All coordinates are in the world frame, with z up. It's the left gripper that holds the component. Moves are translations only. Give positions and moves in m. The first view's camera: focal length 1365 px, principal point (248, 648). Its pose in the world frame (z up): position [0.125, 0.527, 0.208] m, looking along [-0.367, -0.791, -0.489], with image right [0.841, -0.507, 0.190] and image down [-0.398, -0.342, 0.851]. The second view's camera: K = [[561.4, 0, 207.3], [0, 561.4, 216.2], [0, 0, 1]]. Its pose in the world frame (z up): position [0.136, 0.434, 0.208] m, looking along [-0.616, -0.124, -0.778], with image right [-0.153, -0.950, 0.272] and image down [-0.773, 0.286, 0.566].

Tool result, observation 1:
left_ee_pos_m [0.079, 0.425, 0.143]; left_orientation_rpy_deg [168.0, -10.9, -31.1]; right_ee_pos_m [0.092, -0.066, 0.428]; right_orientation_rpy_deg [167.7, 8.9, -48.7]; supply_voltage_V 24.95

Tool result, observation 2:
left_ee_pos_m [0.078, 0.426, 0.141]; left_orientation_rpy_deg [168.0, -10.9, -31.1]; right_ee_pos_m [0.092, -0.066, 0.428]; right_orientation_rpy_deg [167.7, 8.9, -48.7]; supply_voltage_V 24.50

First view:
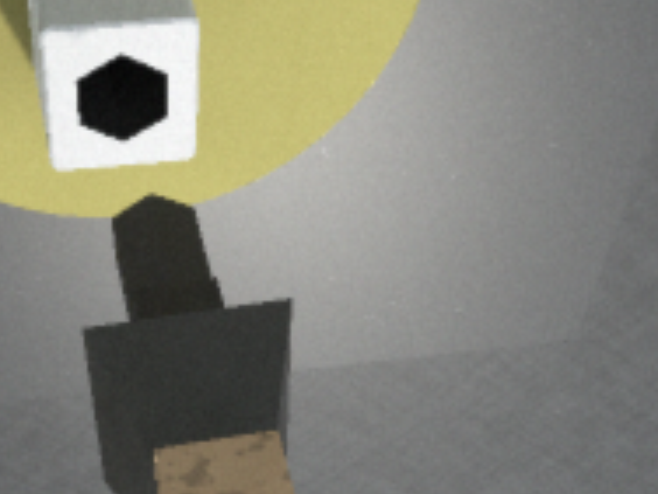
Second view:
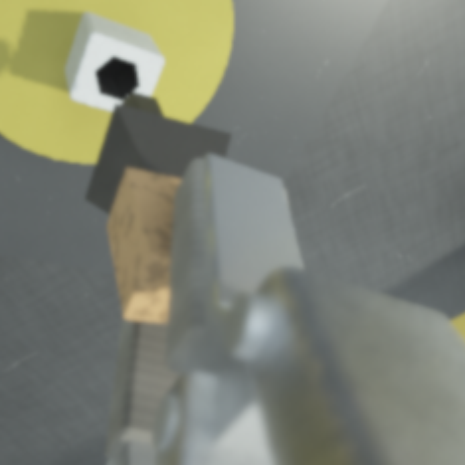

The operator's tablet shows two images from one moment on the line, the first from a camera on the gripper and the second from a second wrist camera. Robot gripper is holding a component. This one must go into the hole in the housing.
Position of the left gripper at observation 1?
[0.079, 0.425, 0.143]
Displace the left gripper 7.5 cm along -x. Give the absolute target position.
[0.003, 0.426, 0.141]
